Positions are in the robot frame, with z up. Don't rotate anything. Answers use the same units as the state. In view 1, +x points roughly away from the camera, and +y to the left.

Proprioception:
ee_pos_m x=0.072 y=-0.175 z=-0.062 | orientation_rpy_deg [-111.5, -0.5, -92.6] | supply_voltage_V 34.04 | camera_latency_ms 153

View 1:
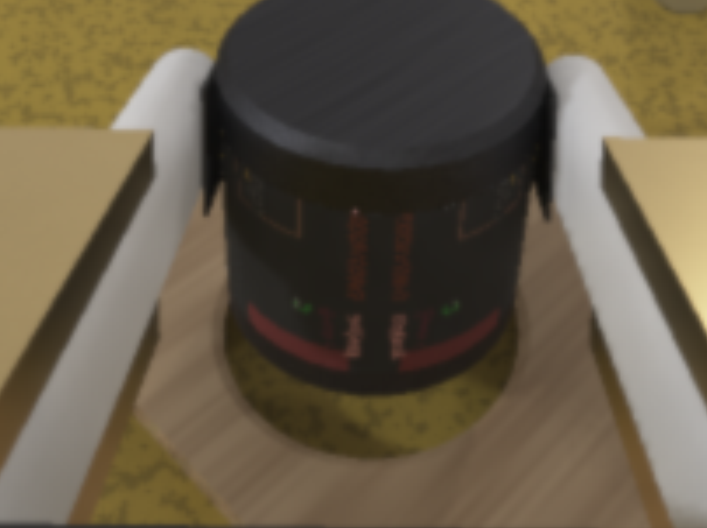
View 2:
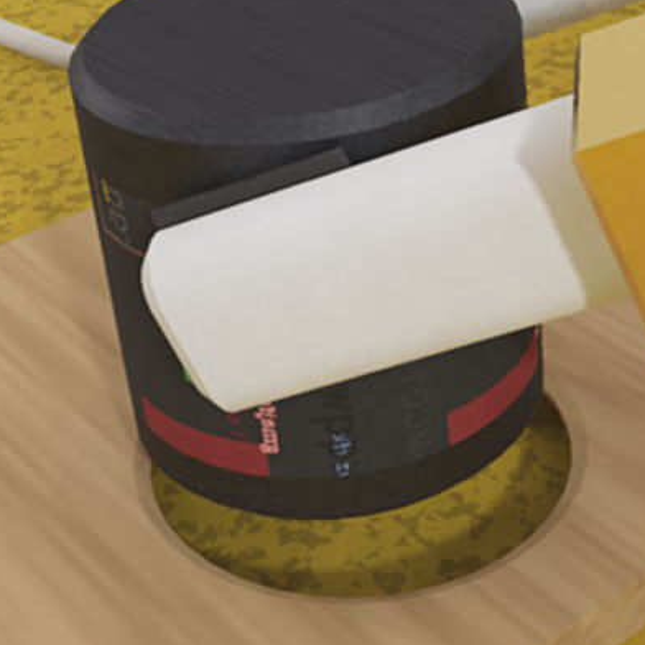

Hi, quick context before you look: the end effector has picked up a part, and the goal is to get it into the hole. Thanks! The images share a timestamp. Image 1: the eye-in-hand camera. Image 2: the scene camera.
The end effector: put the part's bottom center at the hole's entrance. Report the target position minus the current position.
x=-0.002 y=0.000 z=-0.007
